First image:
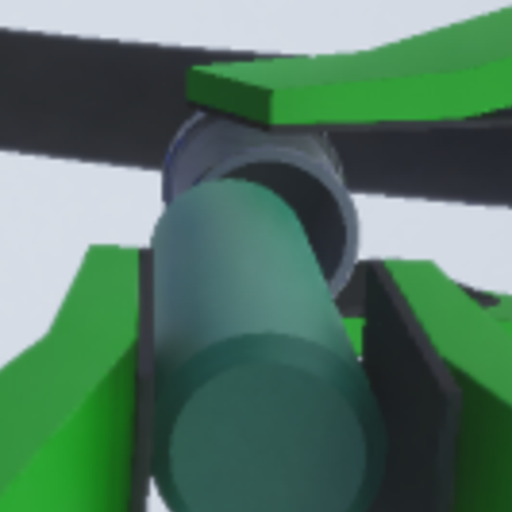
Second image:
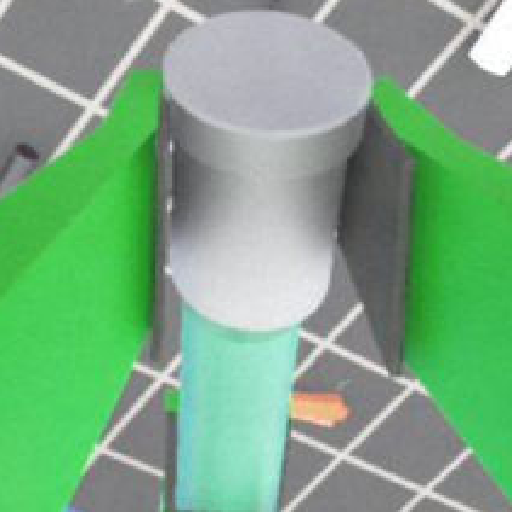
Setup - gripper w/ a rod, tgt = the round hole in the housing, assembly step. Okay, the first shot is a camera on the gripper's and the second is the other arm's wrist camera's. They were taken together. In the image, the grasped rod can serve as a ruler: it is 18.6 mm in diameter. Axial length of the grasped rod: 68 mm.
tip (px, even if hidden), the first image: (226, 253)
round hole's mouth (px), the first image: (267, 237)
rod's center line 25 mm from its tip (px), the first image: (237, 309)
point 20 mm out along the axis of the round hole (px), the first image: (280, 276)
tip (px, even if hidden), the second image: (242, 286)
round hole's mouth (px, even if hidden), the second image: (248, 268)
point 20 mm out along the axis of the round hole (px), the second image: (241, 354)
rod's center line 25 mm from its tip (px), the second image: (234, 384)
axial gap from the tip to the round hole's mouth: 10.5 mm
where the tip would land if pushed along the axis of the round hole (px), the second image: (246, 239)
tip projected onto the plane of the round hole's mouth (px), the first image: (222, 234)
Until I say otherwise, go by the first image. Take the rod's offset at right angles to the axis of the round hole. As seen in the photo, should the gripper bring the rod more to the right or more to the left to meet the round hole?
It should bring it more to the right.
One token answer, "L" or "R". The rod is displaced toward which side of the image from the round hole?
L
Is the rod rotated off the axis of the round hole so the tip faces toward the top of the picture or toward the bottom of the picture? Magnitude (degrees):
0°
